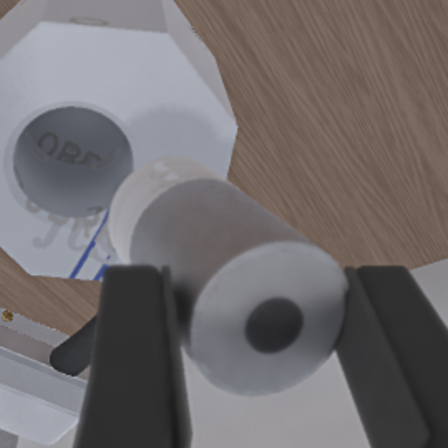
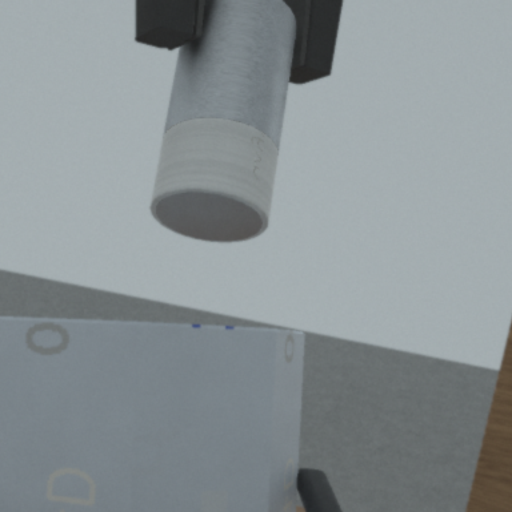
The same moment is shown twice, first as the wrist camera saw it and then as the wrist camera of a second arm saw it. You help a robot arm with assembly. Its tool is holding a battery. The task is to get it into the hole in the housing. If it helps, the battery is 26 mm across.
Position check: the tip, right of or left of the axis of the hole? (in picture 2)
right
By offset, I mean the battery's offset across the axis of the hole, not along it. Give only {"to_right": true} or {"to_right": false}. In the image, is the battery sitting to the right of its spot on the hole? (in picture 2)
{"to_right": true}
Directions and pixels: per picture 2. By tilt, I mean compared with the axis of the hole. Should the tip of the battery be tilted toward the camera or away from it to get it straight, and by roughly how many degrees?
Away from the camera, 16°
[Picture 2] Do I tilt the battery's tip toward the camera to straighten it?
No.
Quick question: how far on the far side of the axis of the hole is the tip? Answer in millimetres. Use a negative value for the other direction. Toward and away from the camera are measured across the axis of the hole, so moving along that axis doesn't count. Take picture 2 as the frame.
11.0
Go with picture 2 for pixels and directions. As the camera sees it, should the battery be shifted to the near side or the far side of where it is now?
the near side
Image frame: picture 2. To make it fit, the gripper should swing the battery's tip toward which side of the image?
Right
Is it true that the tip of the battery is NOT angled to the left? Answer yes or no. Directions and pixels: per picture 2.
no
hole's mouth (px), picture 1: [72, 168]
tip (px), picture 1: [168, 217]
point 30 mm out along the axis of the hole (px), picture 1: [66, 234]
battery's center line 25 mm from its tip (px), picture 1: [211, 261]
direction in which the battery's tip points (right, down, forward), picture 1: [-0.22, -0.44, 0.87]
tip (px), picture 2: [208, 218]
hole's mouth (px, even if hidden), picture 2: [119, 323]
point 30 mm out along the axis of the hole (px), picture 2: [125, 176]
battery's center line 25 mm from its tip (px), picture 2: [225, 117]
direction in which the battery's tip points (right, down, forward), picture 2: [-0.17, 0.95, -0.25]
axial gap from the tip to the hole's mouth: 23.8 mm
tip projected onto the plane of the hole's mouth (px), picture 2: [203, 327]
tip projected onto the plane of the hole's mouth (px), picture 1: [161, 166]
